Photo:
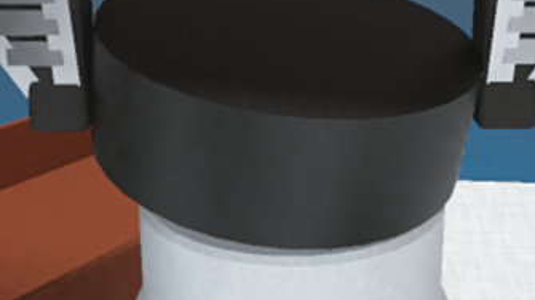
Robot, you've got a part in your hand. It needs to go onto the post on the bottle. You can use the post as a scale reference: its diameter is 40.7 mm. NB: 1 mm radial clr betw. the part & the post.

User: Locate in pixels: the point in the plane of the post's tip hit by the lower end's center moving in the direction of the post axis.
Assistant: (276, 186)
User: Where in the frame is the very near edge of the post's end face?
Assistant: (293, 256)
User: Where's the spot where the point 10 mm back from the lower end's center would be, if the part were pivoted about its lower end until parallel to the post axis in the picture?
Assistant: (275, 66)
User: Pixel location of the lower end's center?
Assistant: (276, 139)
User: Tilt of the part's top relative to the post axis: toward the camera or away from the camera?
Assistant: toward
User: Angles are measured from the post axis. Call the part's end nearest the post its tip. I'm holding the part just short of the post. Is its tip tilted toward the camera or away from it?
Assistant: Away from the camera.
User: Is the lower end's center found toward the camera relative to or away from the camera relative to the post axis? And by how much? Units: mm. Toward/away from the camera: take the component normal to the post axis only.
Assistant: 0.7 mm toward
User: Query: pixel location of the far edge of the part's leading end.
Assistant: (279, 66)
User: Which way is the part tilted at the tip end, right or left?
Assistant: Left
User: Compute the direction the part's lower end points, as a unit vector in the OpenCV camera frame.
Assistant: [-0.11, 0.91, 0.40]
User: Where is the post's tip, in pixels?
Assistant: (291, 184)
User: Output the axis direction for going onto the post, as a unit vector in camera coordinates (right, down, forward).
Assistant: [0.01, 0.96, 0.27]
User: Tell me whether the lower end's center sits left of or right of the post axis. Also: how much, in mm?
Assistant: 2.0 mm left
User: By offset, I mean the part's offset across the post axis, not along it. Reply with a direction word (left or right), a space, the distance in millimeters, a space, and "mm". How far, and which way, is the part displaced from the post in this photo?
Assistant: left 2.0 mm
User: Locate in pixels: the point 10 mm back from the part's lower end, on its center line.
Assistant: (285, 70)
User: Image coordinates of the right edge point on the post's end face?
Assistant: (437, 184)
